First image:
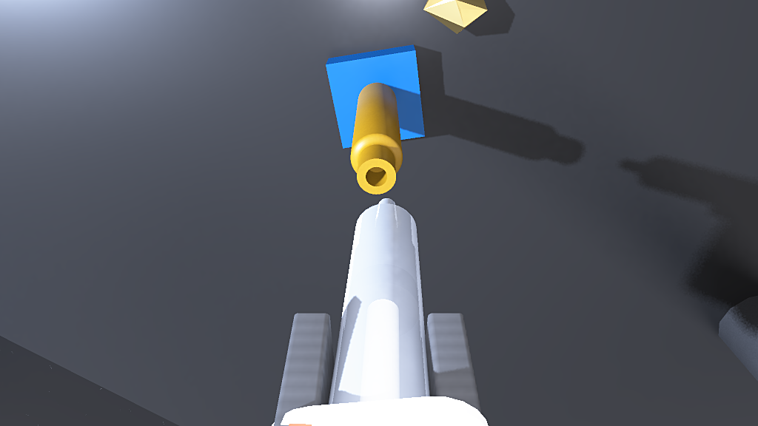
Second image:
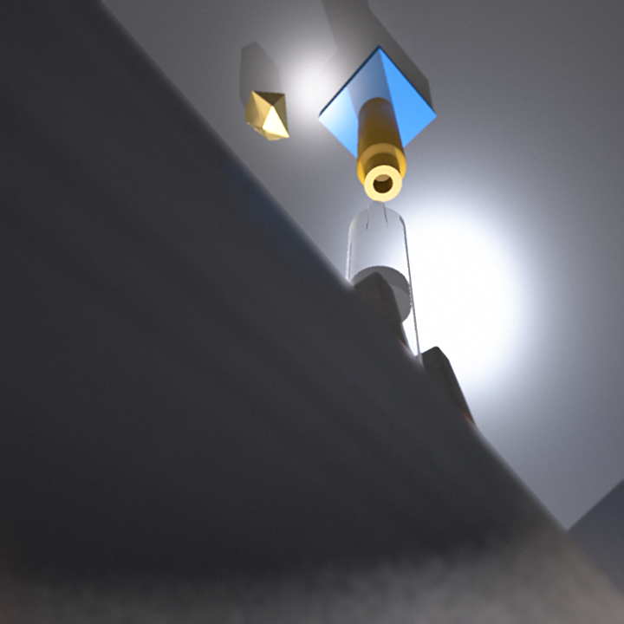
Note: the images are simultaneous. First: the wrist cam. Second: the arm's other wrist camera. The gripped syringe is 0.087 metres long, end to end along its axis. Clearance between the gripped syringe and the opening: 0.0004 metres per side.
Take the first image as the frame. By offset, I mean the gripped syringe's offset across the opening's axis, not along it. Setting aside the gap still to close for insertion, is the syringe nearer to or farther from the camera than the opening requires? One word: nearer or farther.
nearer
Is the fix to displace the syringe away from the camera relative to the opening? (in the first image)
Yes
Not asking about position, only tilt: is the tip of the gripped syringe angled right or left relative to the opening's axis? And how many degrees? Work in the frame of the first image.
right, 2°
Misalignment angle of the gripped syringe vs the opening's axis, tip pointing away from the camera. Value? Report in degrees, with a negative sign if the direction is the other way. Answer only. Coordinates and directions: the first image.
+2
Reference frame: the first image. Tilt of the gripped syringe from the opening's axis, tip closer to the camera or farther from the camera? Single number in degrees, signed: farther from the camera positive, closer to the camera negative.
+2
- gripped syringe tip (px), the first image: (386, 205)
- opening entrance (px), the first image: (376, 176)
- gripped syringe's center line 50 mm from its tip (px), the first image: (382, 335)
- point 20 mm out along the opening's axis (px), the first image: (376, 208)
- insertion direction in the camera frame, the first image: [0.00, -0.50, 0.86]
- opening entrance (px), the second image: (382, 184)
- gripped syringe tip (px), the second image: (376, 207)
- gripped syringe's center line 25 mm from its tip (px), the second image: (377, 257)
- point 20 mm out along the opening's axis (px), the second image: (385, 211)
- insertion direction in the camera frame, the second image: [0.09, -0.63, 0.77]
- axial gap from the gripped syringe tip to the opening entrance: 21 mm
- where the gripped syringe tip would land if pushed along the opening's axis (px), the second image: (374, 179)
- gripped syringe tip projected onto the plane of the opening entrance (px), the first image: (385, 173)
